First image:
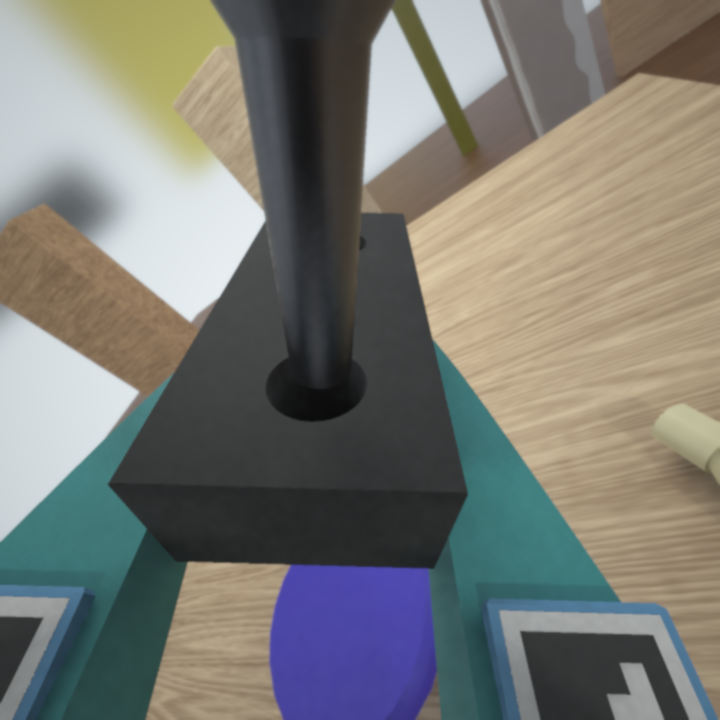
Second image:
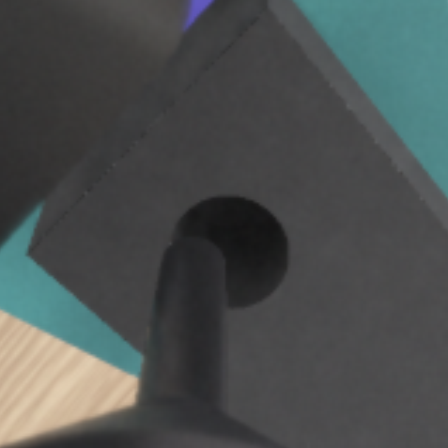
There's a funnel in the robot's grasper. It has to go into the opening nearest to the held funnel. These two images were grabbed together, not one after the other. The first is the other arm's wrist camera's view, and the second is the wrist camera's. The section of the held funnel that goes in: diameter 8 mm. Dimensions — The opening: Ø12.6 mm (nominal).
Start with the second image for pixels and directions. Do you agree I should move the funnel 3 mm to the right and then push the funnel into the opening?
Yes. It's already straight, so go ahead.
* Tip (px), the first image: (321, 367)
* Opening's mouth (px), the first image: (316, 381)
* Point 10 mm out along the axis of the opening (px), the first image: (311, 315)
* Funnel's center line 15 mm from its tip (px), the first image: (313, 224)
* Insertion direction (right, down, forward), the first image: [-0.02, 0.75, 0.66]
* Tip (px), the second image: (193, 266)
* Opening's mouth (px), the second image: (229, 254)
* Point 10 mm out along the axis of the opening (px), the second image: (225, 306)
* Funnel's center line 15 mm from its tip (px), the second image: (185, 357)
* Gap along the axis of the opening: 6 mm
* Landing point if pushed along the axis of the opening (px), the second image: (196, 238)
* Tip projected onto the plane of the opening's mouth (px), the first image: (323, 403)
